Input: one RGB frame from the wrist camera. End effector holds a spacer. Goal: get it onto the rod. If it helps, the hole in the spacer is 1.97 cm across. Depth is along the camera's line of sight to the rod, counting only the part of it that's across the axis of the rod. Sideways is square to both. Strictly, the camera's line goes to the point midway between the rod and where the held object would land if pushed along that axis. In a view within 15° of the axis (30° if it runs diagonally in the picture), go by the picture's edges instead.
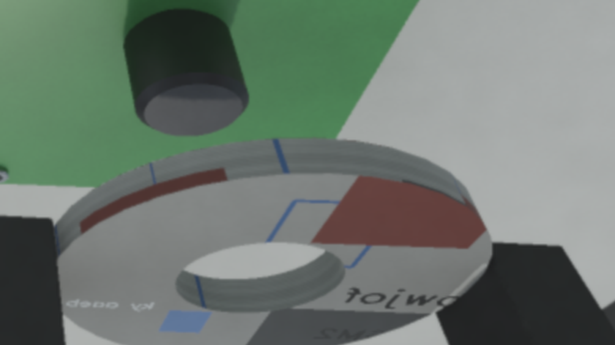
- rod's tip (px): (192, 111)
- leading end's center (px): (248, 245)
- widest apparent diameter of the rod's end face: 98 px
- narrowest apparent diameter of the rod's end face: 51 px
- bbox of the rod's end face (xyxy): [144, 84, 242, 136]
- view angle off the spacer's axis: 65.3 degrees
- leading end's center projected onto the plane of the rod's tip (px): (207, 85)
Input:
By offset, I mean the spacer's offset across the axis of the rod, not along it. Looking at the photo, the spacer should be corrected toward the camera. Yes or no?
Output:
No
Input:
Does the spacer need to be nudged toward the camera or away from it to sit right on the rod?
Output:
Away from it
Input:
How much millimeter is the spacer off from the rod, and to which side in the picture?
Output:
3 mm to the right
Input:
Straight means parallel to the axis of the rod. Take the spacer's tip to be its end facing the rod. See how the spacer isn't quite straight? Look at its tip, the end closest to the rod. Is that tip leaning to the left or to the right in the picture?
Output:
Left
